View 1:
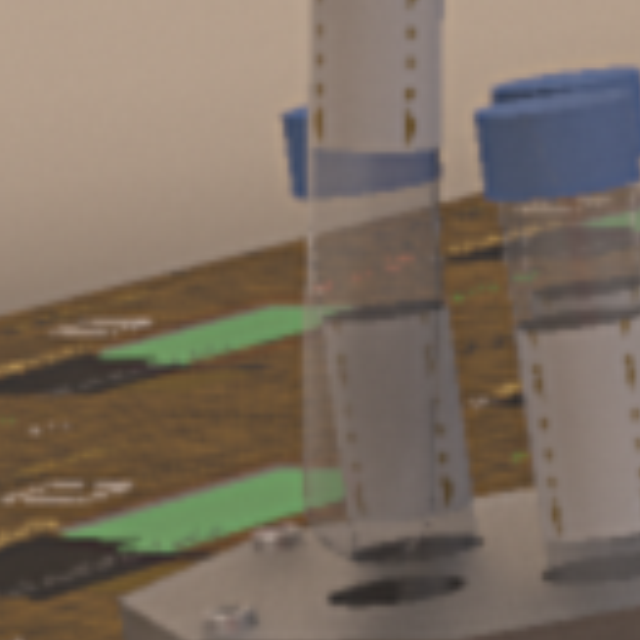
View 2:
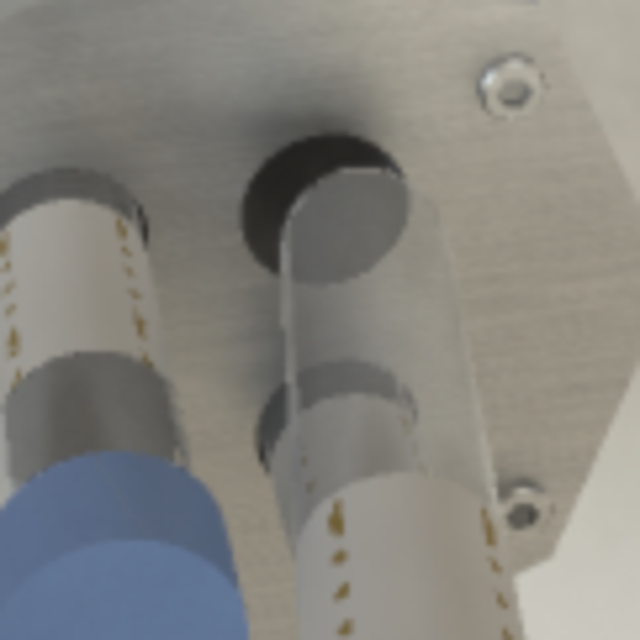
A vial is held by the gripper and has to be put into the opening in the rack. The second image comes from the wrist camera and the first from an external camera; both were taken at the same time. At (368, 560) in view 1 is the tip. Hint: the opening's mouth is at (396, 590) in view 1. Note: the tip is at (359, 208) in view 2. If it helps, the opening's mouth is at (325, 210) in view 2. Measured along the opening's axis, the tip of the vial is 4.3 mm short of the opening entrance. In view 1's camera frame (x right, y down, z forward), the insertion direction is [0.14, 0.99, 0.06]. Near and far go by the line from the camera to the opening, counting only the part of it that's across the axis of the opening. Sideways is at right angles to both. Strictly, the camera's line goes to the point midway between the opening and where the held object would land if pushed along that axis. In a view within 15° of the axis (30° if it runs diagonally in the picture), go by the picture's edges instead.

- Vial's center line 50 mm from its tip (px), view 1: (374, 133)
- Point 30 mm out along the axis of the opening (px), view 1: (362, 337)
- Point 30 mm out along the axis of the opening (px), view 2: (395, 392)
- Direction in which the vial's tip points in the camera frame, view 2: [0.01, -0.34, 0.94]
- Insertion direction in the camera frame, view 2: [-0.14, -0.32, 0.94]
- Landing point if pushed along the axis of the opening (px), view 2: (350, 186)
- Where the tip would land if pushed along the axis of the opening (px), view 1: (373, 597)
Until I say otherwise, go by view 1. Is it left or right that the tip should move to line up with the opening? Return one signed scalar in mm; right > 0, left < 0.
2.8
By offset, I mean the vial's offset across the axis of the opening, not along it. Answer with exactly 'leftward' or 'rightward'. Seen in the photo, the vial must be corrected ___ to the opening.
rightward
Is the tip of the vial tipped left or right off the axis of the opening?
Left
